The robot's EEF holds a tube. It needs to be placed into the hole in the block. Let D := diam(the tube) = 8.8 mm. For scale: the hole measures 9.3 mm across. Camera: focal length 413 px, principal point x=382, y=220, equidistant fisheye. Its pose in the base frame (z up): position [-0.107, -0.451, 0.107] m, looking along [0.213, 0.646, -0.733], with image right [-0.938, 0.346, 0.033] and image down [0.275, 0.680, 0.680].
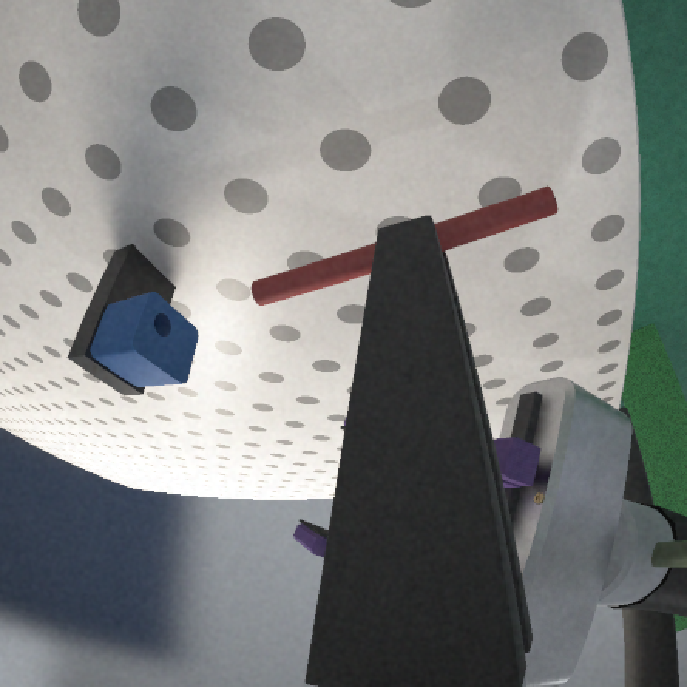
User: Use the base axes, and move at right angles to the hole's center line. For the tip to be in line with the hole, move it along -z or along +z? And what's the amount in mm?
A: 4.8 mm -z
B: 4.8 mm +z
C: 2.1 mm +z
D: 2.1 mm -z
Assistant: B
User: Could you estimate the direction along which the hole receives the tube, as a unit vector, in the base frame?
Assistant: [1.00, 0.00, 0.00]
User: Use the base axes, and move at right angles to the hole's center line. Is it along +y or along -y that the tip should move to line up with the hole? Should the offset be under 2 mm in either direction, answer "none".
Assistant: none
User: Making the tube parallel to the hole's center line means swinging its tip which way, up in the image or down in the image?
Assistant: up
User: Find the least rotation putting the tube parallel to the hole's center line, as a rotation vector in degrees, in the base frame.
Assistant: [0, 4, 1]
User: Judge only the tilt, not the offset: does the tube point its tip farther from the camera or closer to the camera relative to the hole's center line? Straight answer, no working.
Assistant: closer
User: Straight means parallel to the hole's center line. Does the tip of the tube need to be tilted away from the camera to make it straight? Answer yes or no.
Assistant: yes
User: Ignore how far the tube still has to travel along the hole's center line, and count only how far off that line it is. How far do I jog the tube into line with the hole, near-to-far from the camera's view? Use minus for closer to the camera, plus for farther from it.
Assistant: -3.3 mm
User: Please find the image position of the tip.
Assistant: x=258, y=293
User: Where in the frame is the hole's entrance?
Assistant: x=162, y=325
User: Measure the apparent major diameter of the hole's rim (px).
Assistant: 24
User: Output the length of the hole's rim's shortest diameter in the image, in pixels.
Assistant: 16
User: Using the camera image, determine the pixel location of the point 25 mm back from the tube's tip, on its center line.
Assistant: x=324, y=273
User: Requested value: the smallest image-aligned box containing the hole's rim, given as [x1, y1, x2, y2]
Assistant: [154, 313, 171, 336]
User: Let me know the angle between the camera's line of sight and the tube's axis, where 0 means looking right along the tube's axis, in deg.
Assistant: 61
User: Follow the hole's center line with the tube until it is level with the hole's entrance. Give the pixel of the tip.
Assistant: x=166, y=315
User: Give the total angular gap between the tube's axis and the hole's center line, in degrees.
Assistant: 4
